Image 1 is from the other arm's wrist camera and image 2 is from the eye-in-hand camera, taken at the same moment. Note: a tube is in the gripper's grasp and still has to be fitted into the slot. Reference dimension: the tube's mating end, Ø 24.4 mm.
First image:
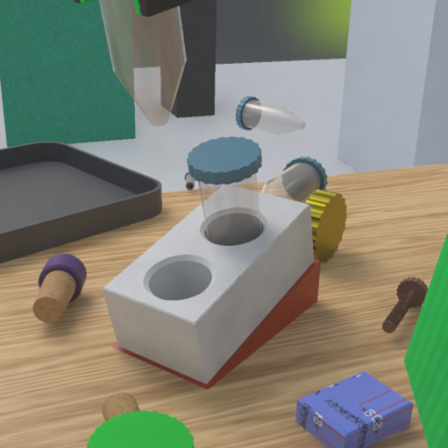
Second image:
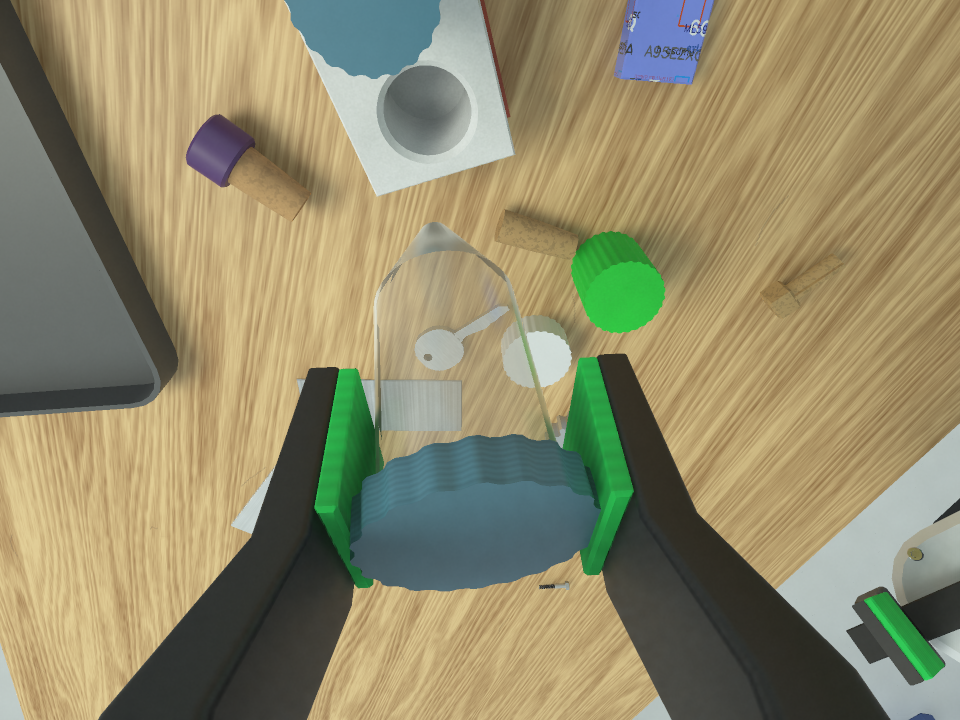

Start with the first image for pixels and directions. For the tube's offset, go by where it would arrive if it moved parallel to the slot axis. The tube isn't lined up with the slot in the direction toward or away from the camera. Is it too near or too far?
Too far
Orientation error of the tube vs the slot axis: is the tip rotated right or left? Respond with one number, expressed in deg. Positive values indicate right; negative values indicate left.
-1.0
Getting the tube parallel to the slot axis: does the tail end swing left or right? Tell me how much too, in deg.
left, 1.0°
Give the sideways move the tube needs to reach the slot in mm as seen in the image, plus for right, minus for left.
-4 mm
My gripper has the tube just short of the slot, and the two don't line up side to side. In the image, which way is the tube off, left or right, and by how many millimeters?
Right, 4 mm
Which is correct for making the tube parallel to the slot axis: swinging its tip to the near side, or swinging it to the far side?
near side
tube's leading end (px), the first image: (159, 122)
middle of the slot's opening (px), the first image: (179, 276)
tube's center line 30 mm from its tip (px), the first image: (145, 40)
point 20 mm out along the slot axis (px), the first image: (171, 236)
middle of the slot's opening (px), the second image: (427, 115)
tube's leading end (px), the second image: (434, 235)
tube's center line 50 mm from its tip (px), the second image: (465, 445)
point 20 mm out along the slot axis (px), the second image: (429, 147)
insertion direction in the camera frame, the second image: [-0.09, -0.74, 0.67]
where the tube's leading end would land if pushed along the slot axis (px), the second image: (427, 101)
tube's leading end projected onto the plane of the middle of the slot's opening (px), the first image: (187, 272)
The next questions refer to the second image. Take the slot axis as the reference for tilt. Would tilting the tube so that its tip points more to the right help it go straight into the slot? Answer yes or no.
yes
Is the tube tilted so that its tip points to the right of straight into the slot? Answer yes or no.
no
